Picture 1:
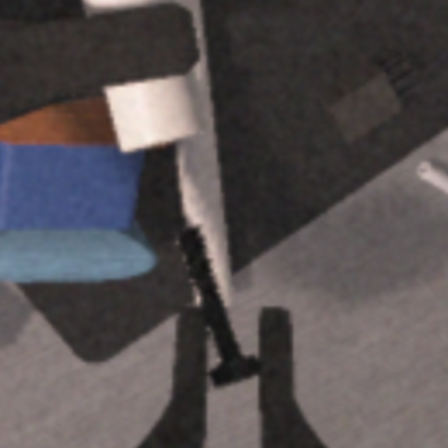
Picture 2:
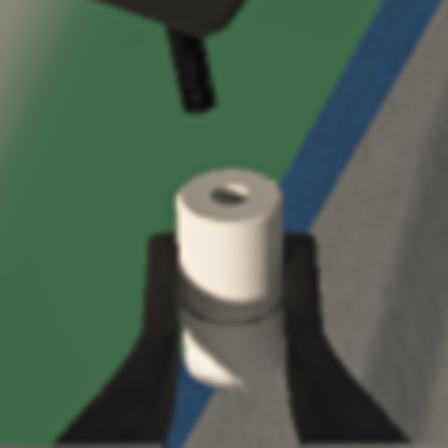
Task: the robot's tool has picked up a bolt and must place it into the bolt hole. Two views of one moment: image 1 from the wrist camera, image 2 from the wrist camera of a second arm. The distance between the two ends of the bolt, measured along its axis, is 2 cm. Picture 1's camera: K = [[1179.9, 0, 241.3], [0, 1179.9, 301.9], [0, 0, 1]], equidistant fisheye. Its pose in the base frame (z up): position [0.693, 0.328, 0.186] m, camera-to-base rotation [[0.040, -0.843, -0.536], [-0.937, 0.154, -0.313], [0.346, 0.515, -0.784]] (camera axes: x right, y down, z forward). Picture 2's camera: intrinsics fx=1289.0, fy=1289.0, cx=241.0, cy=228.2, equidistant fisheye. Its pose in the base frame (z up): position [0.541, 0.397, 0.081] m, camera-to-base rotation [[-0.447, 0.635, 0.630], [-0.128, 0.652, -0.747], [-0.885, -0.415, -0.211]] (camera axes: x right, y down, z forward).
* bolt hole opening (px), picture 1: (166, 141)
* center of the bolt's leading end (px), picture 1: (187, 229)
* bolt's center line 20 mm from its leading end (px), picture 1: (237, 378)
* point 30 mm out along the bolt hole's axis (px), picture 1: (224, 363)
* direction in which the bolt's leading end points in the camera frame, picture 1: [-0.32, -0.95, 0.01]
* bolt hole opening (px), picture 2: (229, 195)
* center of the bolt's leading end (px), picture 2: (200, 107)
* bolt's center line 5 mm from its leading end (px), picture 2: (191, 64)
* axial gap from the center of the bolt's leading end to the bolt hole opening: 11.6 mm
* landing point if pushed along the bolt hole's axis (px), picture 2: (203, 198)
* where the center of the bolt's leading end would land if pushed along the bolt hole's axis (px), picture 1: (164, 141)
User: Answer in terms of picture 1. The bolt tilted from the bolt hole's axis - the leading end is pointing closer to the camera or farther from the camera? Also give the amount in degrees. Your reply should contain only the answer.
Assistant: farther, 8°
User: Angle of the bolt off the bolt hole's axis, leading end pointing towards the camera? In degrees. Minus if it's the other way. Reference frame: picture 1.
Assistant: -8
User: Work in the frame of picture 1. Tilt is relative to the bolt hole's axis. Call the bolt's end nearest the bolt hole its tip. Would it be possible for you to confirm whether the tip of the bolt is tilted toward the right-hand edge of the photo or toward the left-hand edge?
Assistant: It is tilted toward the left-hand edge.
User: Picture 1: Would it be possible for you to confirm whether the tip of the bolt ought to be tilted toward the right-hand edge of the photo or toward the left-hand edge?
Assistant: It ought to be tilted toward the right-hand edge.
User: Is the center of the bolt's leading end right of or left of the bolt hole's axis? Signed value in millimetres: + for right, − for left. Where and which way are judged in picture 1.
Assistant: -0.2
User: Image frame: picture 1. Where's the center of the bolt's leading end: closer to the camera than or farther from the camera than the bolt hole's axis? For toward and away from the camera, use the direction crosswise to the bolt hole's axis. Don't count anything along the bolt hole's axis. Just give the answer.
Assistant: closer
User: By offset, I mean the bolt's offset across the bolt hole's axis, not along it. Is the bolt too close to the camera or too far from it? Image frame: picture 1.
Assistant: Too close
